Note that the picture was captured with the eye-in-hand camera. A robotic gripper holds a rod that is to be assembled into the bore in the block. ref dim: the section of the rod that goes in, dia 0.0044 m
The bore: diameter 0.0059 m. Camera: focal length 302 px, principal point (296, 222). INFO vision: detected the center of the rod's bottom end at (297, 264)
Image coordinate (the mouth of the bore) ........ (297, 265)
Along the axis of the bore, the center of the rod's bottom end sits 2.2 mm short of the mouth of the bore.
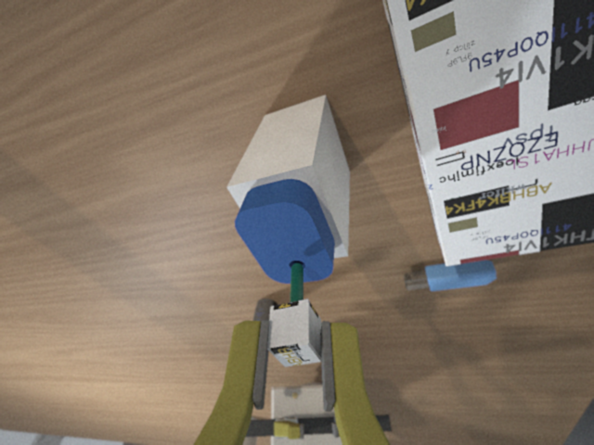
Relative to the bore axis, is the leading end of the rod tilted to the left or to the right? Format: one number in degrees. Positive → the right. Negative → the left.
-7
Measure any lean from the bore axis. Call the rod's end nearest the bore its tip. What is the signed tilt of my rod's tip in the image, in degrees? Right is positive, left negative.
-7°
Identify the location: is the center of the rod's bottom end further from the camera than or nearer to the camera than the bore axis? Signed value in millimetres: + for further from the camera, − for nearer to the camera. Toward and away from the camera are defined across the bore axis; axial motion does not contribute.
-3.4
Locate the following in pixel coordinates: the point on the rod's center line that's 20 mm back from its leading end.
(296, 314)
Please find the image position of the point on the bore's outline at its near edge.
(298, 260)
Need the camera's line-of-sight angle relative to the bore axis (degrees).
51 degrees
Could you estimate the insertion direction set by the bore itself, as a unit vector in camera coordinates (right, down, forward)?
[0.14, -0.67, 0.73]
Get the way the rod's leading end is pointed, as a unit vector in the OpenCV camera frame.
[0.02, -0.68, 0.74]
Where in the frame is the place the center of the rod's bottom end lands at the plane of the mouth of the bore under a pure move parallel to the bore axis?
(298, 259)
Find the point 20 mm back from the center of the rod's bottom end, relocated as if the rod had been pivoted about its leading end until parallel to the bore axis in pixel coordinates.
(288, 314)
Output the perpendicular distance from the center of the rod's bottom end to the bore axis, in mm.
3.4 mm
